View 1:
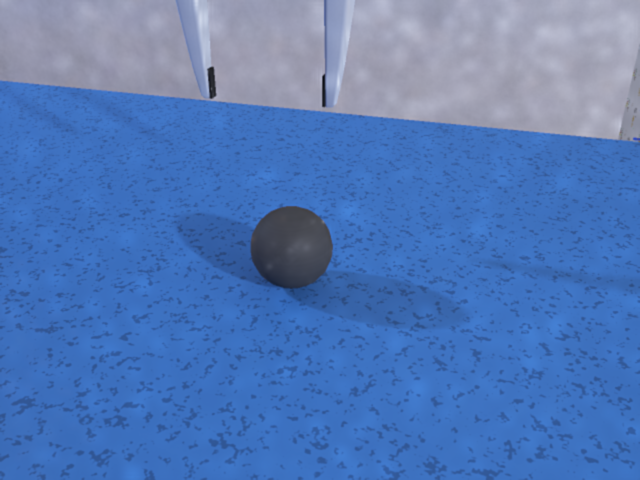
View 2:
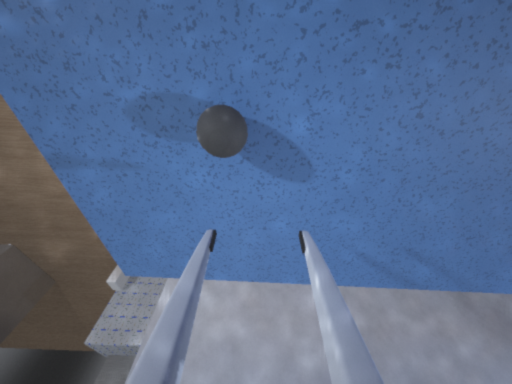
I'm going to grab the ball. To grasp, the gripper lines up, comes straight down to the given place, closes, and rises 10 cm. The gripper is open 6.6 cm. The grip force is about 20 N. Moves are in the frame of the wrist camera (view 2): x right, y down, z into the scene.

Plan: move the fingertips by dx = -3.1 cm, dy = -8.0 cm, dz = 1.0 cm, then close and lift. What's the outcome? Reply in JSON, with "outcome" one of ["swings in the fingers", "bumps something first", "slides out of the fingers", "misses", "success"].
{"outcome": "success"}

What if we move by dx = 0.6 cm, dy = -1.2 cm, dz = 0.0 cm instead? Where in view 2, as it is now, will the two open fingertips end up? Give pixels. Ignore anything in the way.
[223, 216] and [305, 217]

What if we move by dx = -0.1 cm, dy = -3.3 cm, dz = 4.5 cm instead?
[224, 190] and [287, 191]

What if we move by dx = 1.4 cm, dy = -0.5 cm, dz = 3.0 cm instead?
[237, 219] and [305, 220]

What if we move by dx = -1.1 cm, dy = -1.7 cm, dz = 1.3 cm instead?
[206, 208] and [282, 209]

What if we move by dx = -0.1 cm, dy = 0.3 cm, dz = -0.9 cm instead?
[213, 238] and [300, 239]

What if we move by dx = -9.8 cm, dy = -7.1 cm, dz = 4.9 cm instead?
[134, 155] and [196, 156]

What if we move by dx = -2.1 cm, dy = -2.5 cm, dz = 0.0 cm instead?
[190, 199] and [272, 200]
